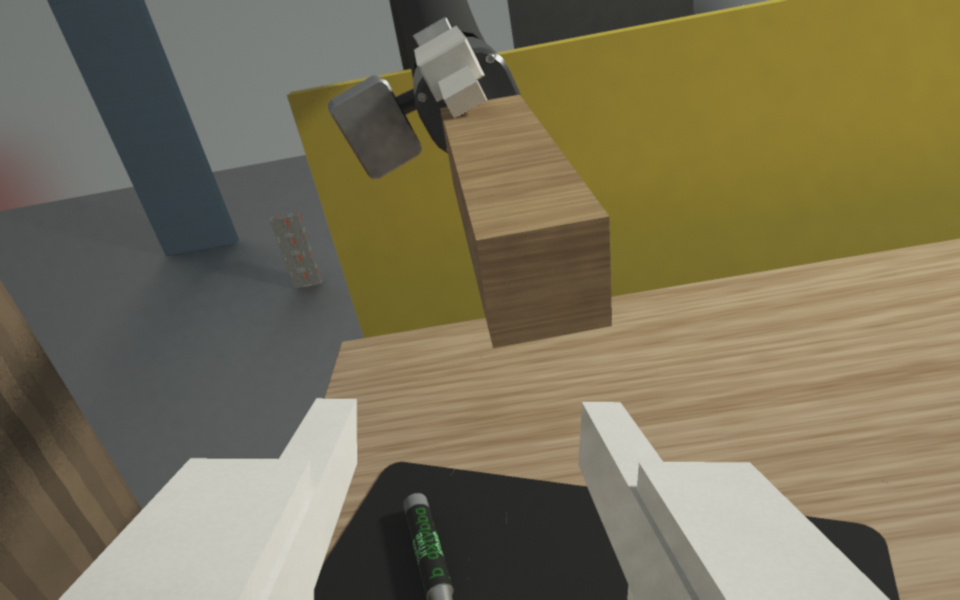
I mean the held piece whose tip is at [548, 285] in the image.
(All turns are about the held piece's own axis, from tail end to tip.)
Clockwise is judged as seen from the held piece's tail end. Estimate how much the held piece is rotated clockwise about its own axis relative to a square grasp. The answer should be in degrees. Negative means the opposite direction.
-19
